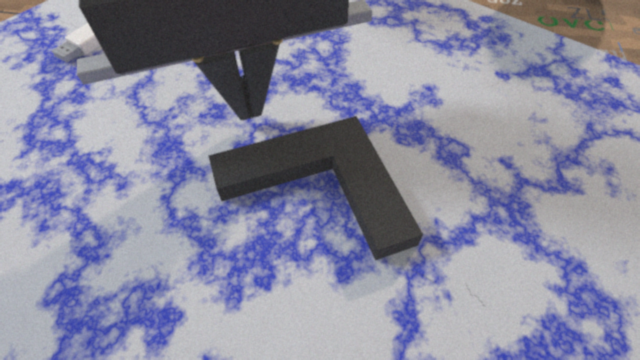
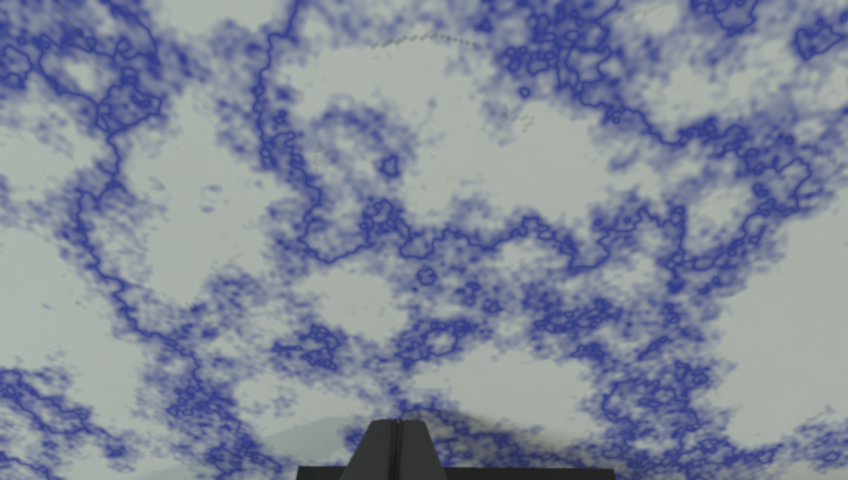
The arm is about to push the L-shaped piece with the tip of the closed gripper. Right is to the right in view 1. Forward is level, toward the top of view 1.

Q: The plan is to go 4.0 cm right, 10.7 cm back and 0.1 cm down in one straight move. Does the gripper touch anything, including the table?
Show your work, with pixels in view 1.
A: Path of the gripper's tip: (250, 116) to (326, 320)
Height above the table: 0.6 cm to 0.5 cm
After 2.1 cm, a finger hits the L-shaped piece at (259, 142).
Answer: Yes
